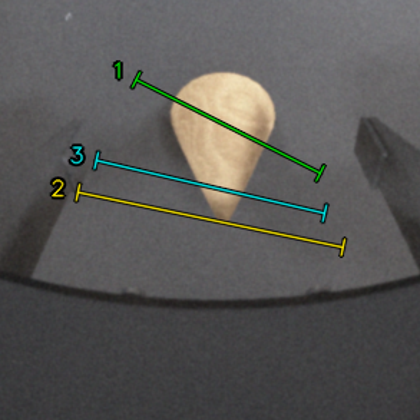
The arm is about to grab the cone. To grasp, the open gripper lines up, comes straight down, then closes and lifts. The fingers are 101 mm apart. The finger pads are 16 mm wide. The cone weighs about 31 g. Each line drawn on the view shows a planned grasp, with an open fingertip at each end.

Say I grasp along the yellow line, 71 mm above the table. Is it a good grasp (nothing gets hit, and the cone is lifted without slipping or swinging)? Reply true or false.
false
